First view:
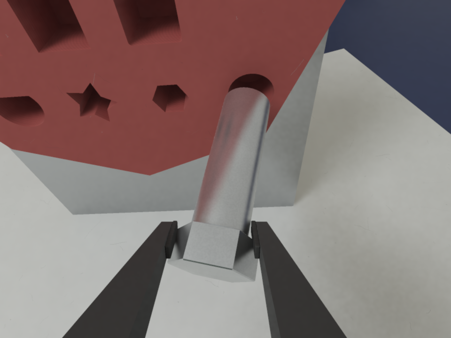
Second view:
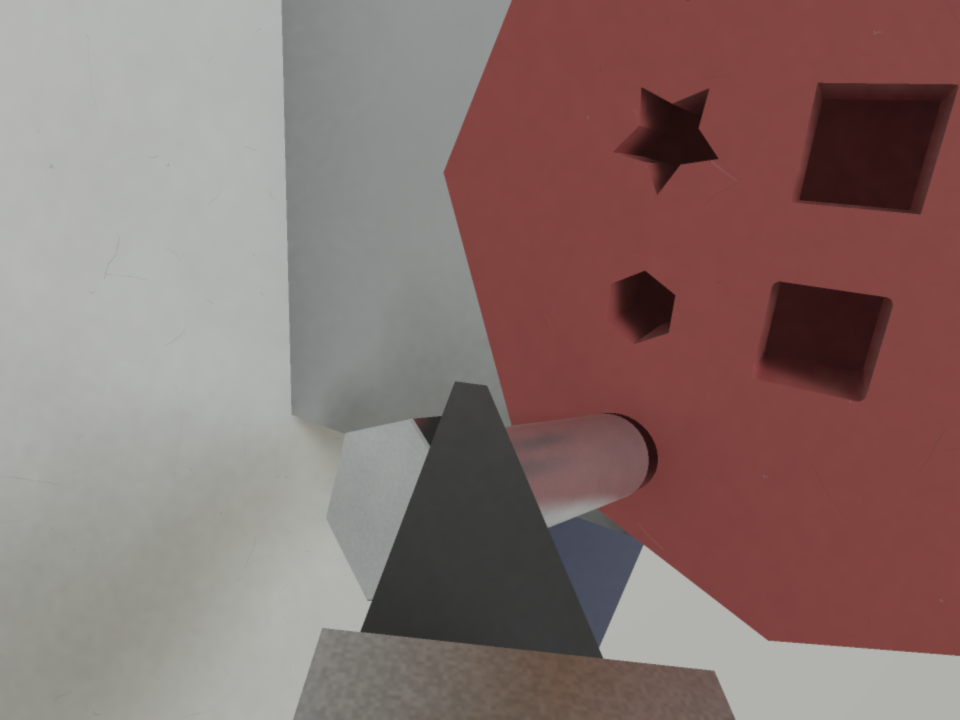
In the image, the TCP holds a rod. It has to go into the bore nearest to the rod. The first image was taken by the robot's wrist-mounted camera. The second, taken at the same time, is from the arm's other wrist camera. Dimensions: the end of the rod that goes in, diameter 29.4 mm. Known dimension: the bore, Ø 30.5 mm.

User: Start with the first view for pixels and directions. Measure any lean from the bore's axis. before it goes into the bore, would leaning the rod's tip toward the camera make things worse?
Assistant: yes

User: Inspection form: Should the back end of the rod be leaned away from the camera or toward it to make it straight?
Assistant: The back end should be leaned 8.8° toward the camera.

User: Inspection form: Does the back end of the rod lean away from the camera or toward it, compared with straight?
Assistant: The back end leans 8.8° away from the camera.

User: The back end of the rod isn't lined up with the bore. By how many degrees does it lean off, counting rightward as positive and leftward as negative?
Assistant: -12.7°

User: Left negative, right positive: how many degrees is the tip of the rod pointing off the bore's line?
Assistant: 12.7°

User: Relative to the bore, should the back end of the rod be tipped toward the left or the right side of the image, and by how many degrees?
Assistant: Toward the right side, 12.7 degrees

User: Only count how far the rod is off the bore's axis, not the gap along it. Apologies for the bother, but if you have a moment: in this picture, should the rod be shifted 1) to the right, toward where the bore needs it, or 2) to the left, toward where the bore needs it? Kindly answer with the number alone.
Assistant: 1

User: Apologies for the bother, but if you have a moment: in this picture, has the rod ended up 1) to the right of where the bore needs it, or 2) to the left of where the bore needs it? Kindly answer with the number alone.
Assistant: 2
